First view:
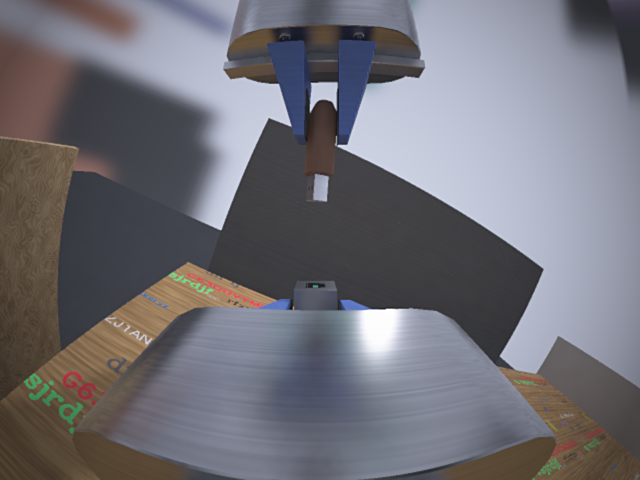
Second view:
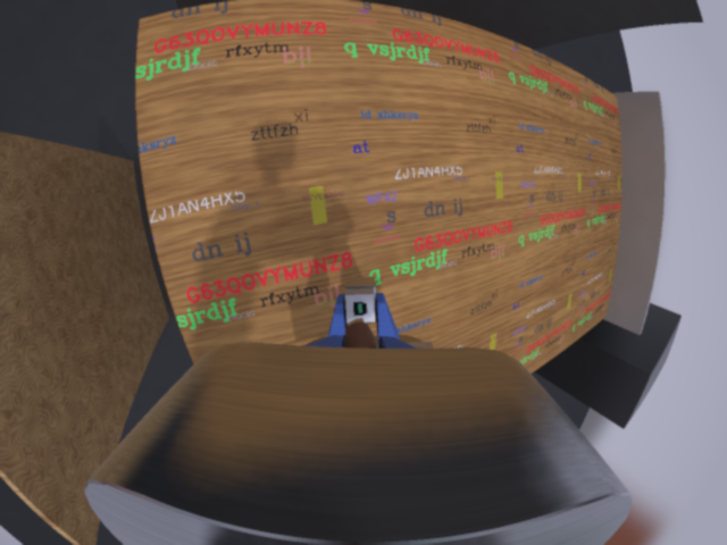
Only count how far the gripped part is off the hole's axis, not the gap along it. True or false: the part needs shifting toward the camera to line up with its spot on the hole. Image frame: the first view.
True
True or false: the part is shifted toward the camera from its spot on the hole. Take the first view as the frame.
False
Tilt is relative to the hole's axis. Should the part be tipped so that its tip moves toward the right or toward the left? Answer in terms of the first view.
Its tip should move toward the right.
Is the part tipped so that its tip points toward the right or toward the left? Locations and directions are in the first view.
Its tip points toward the left.
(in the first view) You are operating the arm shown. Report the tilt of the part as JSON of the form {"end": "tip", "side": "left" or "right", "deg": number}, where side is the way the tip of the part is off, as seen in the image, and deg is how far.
{"end": "tip", "side": "left", "deg": 3.2}
